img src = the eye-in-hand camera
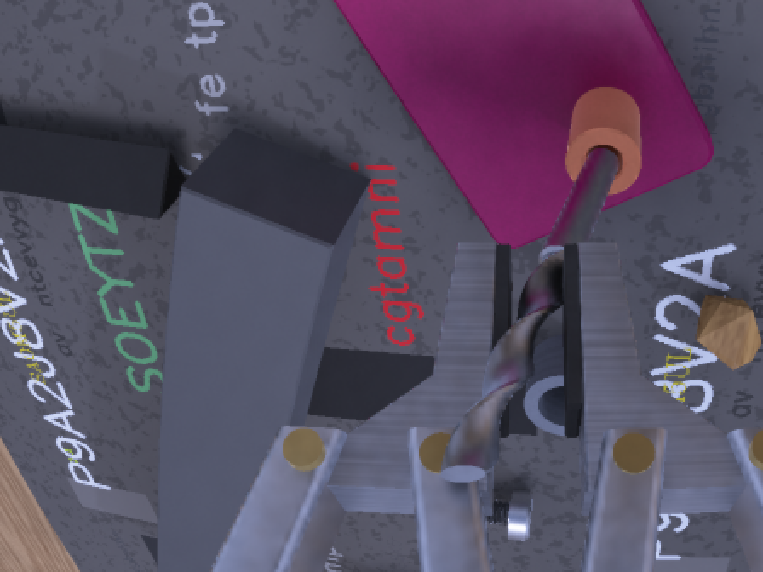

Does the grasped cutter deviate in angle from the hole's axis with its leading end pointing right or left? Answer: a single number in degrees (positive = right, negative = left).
10
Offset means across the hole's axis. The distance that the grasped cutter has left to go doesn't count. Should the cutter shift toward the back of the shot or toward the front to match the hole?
Toward the back
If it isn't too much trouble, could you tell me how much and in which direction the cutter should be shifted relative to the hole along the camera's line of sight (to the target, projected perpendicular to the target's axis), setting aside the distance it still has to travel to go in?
3.9 mm away from the camera
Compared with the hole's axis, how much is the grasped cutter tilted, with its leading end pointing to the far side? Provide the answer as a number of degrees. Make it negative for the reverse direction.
-1
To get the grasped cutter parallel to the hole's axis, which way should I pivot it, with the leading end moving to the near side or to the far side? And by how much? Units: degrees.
1° to the far side
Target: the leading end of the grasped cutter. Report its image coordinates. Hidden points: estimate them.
(603, 161)
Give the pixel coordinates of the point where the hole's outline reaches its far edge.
(602, 180)
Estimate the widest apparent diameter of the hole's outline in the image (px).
39
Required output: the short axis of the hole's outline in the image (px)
35
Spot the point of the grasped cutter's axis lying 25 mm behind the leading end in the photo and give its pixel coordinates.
(567, 241)
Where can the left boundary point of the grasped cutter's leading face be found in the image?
(590, 159)
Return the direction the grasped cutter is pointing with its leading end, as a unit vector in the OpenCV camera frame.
[0.26, -0.51, 0.82]
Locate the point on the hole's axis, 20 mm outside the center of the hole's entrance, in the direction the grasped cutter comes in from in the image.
(599, 222)
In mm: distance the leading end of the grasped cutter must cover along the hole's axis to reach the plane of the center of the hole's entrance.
7.0 mm
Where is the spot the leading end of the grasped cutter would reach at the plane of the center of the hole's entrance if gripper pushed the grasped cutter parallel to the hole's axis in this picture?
(604, 143)
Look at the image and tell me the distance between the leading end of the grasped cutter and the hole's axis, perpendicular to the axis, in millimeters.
3.9
